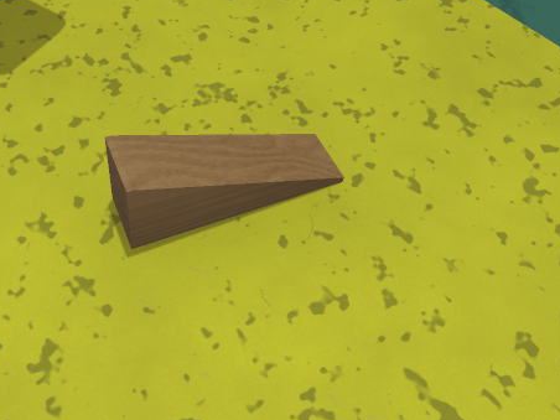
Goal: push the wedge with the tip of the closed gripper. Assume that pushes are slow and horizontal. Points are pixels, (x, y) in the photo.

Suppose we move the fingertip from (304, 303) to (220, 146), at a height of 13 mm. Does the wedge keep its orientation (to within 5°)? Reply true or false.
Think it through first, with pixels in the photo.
In the photo, it goes mostly up.
The center of mass is at (201, 180).
The push's line passes right of the center of mass.
Pushing up, right of the center of mass, turns it counterclockwise.
Answer: false
